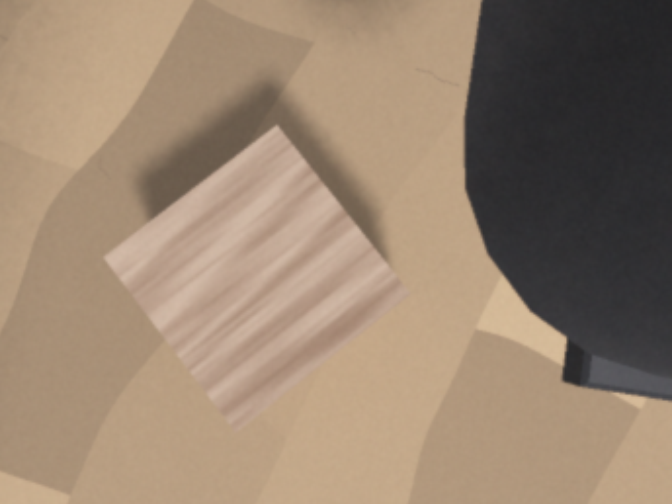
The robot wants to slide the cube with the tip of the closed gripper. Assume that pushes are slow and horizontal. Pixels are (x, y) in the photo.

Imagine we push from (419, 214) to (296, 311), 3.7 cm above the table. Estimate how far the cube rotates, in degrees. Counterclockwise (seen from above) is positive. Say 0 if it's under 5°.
-46
